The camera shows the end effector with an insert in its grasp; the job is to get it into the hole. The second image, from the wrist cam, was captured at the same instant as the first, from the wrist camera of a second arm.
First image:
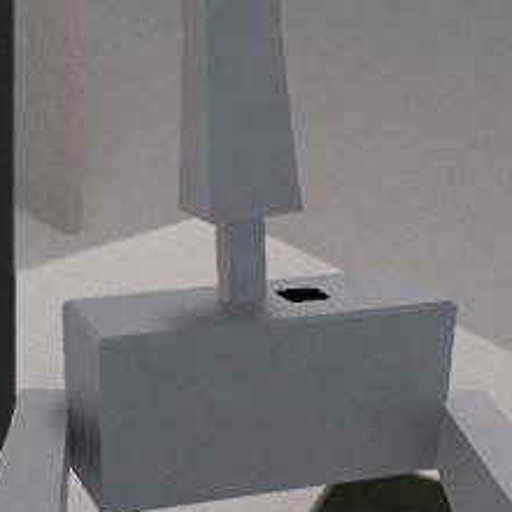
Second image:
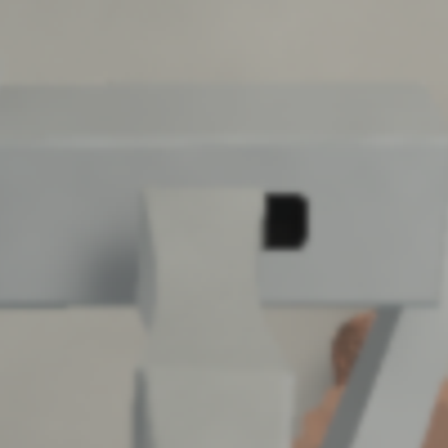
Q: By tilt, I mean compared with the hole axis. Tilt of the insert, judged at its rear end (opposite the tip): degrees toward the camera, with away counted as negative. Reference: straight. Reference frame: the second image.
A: 4°
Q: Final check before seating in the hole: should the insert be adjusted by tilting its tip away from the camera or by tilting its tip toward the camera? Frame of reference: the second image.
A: It should be adjusted by tilting its tip 4° toward the camera.
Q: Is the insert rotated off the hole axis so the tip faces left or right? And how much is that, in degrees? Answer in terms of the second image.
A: 2 degrees right
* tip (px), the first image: [242, 297]
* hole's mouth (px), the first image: [302, 294]
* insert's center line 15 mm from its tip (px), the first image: [234, 119]
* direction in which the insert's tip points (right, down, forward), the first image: [0.08, 0.90, 0.43]
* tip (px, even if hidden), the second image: [198, 224]
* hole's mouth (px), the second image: [279, 222]
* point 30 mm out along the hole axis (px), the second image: [325, 366]
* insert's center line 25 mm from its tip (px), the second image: [203, 318]
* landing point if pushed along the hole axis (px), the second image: [198, 222]
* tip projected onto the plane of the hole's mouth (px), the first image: [242, 300]
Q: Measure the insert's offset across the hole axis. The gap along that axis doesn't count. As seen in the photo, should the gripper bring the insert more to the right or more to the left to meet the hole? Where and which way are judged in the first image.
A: It should bring it more to the right.
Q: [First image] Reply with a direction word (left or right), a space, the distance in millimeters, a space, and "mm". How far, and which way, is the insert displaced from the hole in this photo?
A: left 5.3 mm
